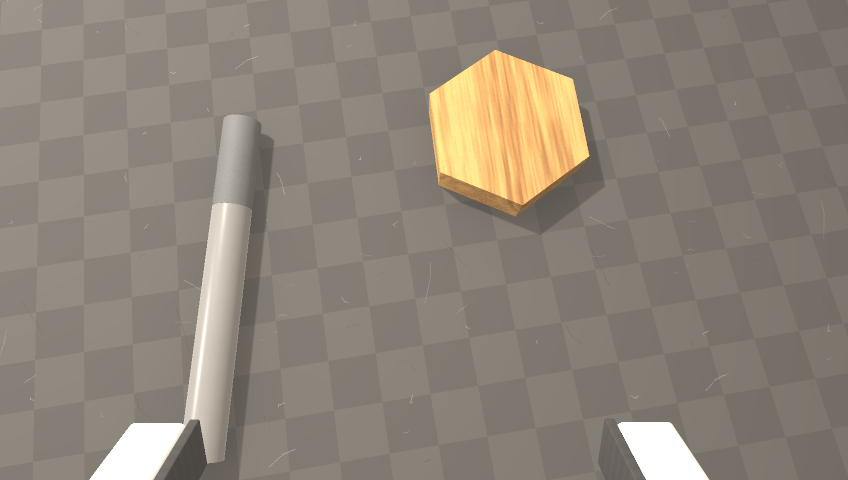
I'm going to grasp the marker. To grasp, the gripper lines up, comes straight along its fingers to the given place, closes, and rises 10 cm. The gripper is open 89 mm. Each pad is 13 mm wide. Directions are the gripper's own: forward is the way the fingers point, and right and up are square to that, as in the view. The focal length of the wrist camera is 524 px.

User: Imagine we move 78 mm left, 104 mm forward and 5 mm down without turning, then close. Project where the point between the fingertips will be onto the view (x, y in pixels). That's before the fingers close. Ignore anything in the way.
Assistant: [221, 272]

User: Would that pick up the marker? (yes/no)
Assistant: yes
